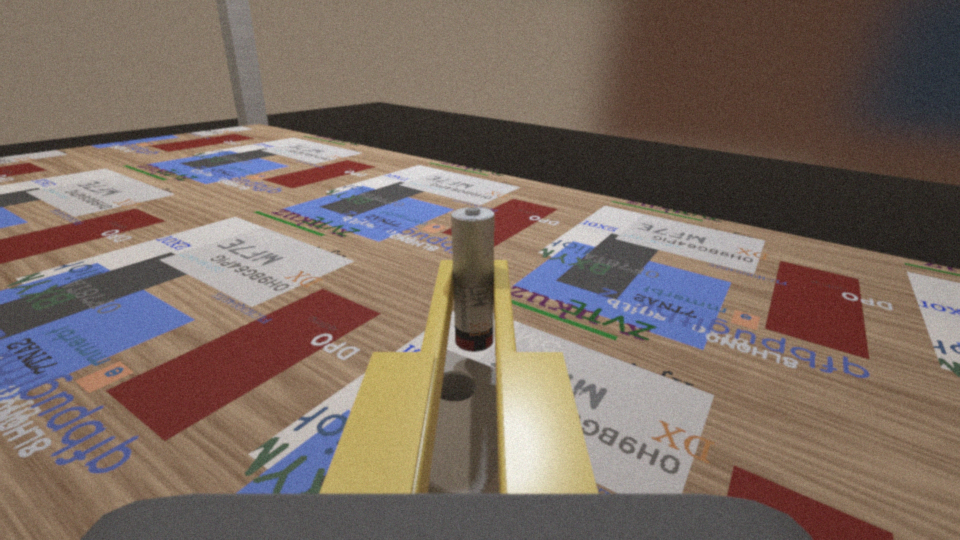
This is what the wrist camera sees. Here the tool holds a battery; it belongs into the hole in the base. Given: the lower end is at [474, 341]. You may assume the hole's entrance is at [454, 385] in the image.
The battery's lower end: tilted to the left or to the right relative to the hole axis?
Right
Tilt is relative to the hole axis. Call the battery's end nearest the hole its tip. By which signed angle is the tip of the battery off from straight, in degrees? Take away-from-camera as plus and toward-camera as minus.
-2°
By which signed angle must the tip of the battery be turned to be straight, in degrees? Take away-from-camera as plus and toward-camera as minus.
+2°
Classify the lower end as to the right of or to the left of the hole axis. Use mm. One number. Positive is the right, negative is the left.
6.7
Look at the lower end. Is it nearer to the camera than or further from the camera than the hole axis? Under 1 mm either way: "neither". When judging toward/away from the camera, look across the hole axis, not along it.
Further
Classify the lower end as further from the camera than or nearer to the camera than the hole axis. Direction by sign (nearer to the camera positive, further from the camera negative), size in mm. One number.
-15.6
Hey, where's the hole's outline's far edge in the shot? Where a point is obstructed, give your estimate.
[455, 371]
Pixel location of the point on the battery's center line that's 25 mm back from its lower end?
[473, 281]
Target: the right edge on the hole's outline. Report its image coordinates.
[476, 385]
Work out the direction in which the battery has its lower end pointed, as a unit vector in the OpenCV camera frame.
[0.00, 0.91, 0.42]
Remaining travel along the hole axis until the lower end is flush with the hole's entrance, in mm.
7.8 mm
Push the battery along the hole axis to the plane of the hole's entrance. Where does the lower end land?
[473, 358]
